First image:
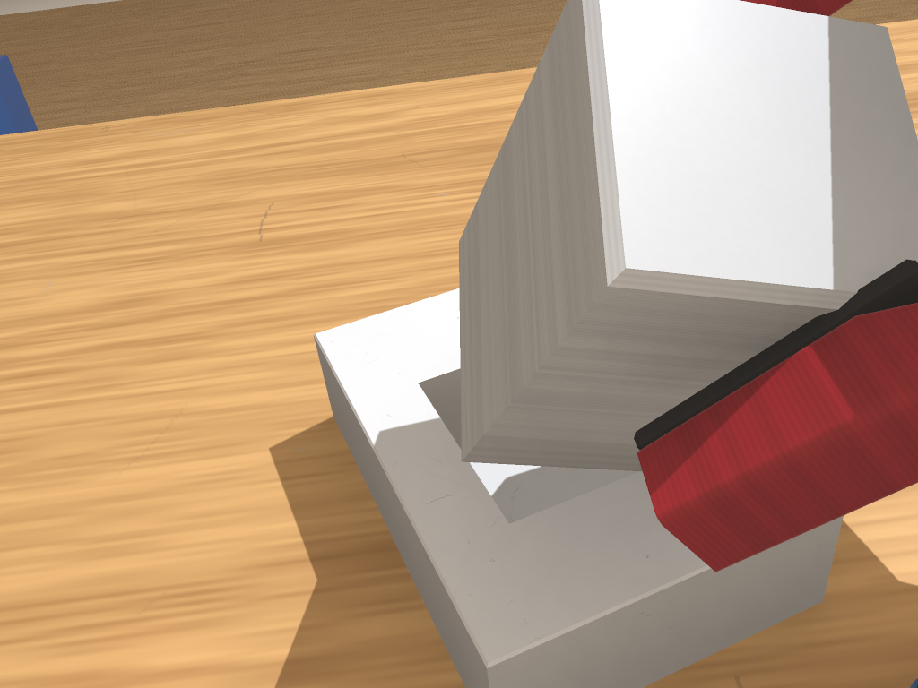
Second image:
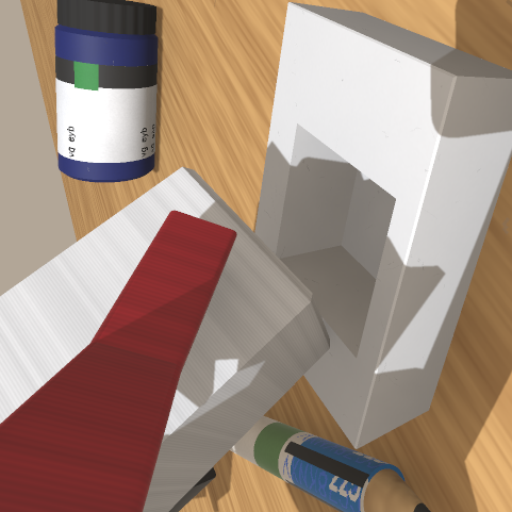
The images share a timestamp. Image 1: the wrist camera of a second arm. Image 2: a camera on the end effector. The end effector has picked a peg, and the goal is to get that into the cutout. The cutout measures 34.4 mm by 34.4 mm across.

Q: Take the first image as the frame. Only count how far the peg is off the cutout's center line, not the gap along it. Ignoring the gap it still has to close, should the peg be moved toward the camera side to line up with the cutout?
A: No
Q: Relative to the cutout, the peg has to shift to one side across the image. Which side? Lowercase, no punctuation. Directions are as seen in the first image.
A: left
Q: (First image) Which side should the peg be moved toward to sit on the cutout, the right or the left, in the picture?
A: left
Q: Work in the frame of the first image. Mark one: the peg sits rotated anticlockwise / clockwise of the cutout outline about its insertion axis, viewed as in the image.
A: clockwise
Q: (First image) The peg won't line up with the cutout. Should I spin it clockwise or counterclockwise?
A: Spin it 21° counterclockwise.
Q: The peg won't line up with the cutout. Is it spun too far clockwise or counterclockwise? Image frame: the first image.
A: It's spun 21° too far clockwise.
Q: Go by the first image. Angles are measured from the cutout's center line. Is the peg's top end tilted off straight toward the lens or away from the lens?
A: Toward the lens, 29 degrees.
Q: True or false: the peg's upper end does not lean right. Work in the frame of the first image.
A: false
